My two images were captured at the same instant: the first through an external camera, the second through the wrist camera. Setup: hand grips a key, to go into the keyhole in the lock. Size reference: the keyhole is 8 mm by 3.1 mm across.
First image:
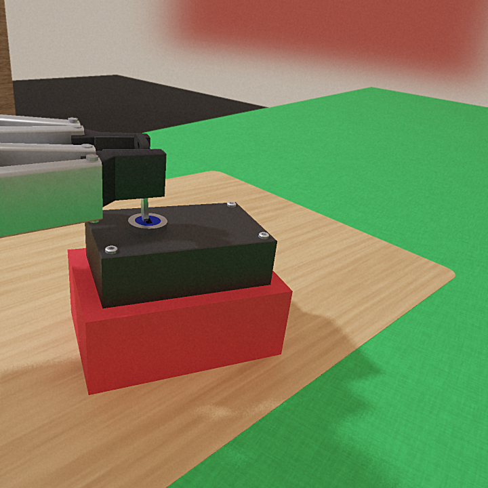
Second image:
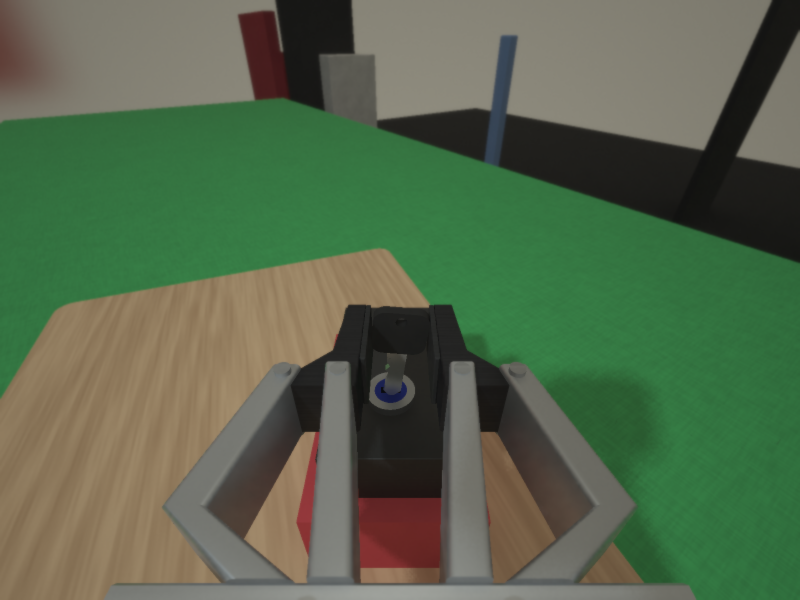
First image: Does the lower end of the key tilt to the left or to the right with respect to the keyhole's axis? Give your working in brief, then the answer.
Lower end at (144, 220)
30 mm back along its center line: (142, 166)
If it were straight, that would be at (146, 164)
The difference has a component of 3.0 px to the left
At about 2.1 px/mm, that's 3.0 / 2.1 = 1.4 mm
Its upper end leans asin(1.4 / 30) = 3° that way, so its lower end points to the right
Answer: right
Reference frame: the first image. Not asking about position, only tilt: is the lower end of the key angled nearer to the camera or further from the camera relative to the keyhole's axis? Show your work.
Lower end at (144, 220)
30 mm back along its center line: (142, 166)
If it were straight, that would be at (146, 164)
The difference has a component of 2.2 px nearer to the camera
At about 0.62 px/mm, that's 2.2 / 0.62 = 3.5 mm
Its upper end leans asin(3.5 / 30) = 7° that way, so its lower end points further from the camera
Answer: further
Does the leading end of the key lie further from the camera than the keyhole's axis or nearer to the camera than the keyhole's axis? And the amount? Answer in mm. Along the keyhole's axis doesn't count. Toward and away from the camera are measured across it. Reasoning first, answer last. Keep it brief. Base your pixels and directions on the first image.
The first image: lower end at (144, 220), keyhole at (147, 220)
The second image: lower end at (390, 392), keyhole at (390, 389)
Let g be the gap along the axis, d the offset away from the first image's camera, and s the offset to the right in the first image
s ≈ -1.5 mm
In the first image it looks 0.1 mm out along the axis: 0.91 g + 0.41 d = 0.1
In the second image it looks 0.0 mm across the axis (right is positive): -0.96 d + 0.28 s = 0.0
Solving: g = 0.3 mm, d = -0.4 mm
Answer: 0.4 mm nearer
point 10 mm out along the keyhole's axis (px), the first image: (148, 202)
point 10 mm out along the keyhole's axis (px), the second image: (390, 372)
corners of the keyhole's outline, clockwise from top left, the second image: (381, 387), (400, 387), (400, 392), (380, 392)
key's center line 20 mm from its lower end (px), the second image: (395, 359)
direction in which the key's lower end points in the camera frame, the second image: [-0.10, 0.76, 0.64]
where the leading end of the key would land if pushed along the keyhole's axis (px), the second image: (391, 392)
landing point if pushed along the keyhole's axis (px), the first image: (144, 220)
